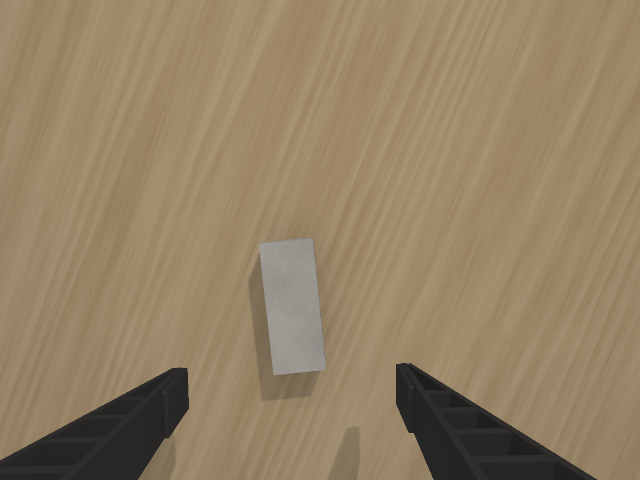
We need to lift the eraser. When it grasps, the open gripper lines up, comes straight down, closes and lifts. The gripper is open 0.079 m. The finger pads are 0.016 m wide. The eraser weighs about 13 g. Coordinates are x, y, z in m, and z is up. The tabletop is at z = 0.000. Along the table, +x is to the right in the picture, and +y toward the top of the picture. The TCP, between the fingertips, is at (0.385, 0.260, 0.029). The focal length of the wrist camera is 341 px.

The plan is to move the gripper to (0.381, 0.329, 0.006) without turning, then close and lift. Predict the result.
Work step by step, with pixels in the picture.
Open fingertips: (195, 206) and (376, 204)
Their height above the table: 0.006 m
Way in: clear.
Between the pads: nothing. They close 0.006 m to the side of it.
Answer: The fingers miss it, and close on air.

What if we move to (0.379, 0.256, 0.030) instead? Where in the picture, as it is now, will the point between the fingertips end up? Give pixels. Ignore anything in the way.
(277, 396)

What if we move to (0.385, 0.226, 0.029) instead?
(292, 470)
